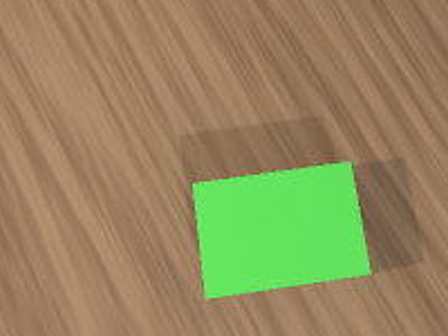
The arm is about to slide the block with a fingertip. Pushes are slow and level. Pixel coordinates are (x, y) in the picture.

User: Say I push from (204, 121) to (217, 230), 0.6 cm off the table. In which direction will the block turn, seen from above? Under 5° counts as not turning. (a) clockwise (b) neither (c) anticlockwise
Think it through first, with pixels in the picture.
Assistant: In the picture, it goes mostly down.
The center of mass is at (279, 231).
The push's line passes left of the center of mass.
Pushing down, left of the center of mass, turns it counterclockwise.
Answer: c
